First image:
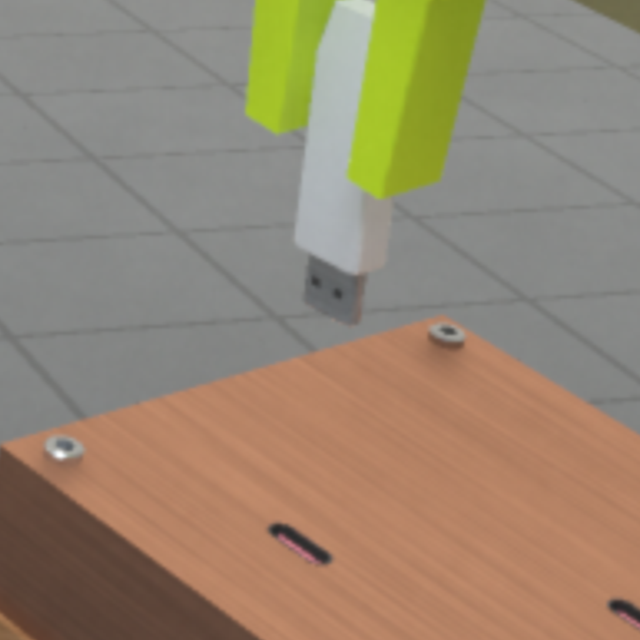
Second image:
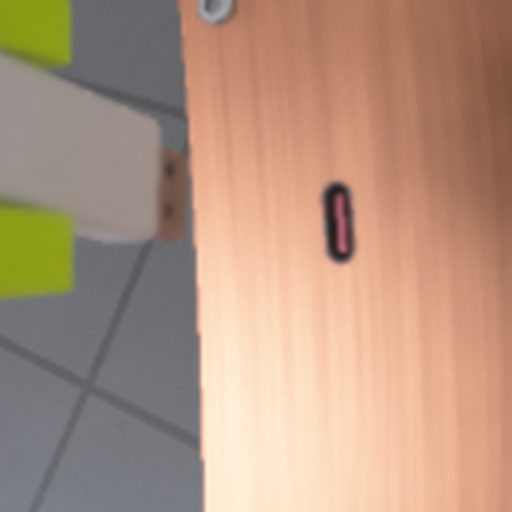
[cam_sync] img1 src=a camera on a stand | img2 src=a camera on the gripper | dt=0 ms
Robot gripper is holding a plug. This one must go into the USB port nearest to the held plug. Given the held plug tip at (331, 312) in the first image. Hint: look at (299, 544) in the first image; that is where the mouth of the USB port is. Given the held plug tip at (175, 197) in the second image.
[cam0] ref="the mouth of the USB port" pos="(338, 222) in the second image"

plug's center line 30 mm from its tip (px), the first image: (363, 64)
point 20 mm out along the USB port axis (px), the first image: (334, 397)
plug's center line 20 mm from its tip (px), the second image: (40, 149)
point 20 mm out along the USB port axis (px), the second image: (269, 206)
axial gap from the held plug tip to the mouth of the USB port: 32.0 mm
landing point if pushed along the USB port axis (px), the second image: (307, 224)
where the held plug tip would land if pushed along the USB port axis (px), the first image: (276, 551)
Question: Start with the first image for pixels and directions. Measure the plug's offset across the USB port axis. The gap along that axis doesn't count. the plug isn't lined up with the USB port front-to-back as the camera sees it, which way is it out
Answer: forward, toward the camera
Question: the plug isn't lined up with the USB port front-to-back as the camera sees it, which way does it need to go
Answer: back, away from the camera
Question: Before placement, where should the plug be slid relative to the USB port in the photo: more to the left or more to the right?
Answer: It should be slid more to the right.
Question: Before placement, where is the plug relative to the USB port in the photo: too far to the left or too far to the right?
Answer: It's too far to the left.
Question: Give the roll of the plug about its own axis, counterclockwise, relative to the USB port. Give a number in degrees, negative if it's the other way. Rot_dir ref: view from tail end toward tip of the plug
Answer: -3
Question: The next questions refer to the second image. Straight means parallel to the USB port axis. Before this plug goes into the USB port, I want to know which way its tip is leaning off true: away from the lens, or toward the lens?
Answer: Toward the lens
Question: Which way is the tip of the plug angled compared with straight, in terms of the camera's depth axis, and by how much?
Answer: Toward the camera, 3°
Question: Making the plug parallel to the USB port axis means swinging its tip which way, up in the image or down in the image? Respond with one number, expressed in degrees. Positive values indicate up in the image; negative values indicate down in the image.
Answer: +5
